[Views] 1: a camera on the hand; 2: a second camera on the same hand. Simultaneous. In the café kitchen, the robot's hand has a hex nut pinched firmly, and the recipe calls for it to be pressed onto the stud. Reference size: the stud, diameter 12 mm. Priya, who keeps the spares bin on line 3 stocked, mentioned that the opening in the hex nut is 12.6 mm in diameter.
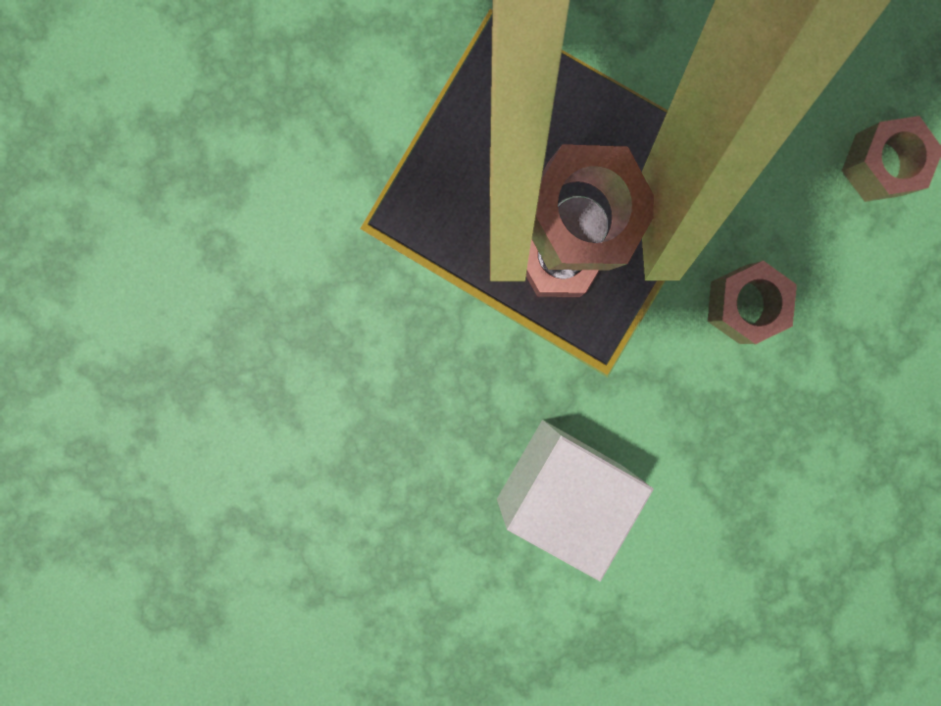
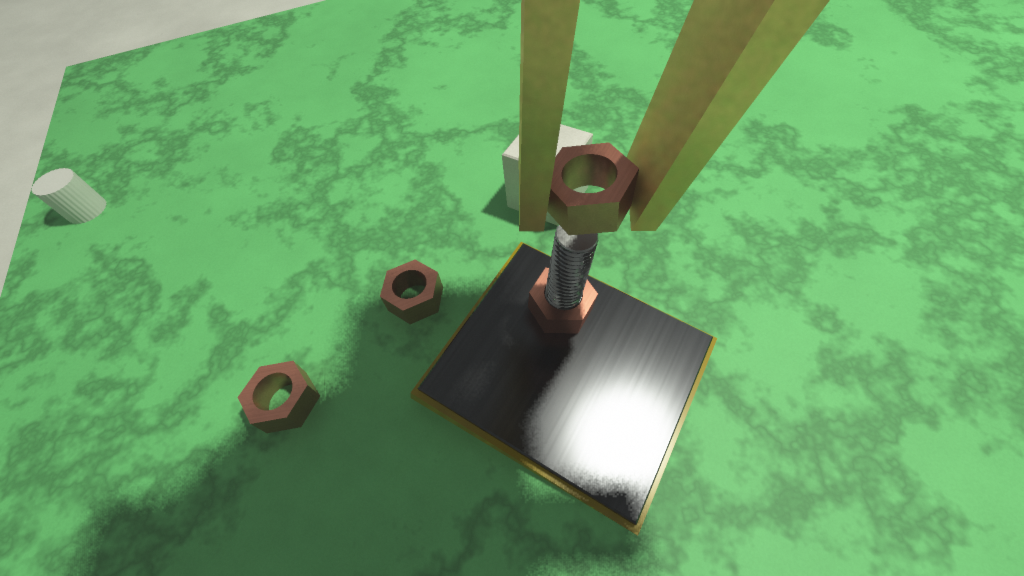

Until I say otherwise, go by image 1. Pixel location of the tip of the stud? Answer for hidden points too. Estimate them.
x=578, y=224
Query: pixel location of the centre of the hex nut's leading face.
x=578, y=216
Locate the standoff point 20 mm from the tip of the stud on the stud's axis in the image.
x=593, y=197
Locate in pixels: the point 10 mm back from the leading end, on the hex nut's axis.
x=594, y=204
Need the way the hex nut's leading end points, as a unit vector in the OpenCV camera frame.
[-0.12, -0.03, 0.99]
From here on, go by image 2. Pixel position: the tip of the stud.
x=577, y=233
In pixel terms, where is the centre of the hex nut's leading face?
x=588, y=204
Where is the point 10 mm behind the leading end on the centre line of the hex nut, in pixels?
x=589, y=173
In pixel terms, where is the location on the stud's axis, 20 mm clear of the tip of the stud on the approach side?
x=589, y=180
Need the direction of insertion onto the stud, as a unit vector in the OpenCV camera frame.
[-0.02, 0.51, 0.86]
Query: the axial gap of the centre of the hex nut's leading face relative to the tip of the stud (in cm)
1.07
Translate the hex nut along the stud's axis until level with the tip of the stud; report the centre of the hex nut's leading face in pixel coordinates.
x=582, y=230
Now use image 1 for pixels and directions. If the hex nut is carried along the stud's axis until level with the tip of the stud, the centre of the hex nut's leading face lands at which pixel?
x=571, y=229
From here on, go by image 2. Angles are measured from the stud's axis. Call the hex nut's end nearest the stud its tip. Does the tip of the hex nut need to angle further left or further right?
Further left
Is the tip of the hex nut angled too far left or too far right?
Too far right
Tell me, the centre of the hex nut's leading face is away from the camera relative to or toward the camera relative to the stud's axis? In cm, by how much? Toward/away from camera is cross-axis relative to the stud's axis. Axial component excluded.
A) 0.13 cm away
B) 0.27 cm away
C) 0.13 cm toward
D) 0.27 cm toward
A
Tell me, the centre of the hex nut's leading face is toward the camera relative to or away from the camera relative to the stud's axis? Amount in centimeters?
0.13 cm away
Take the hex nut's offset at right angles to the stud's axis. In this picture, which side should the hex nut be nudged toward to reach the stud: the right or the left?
It should be nudged toward the left.
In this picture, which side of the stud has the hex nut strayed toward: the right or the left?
It has strayed toward the right.
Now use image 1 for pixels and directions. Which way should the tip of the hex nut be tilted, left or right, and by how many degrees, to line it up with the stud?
Right, 9 degrees
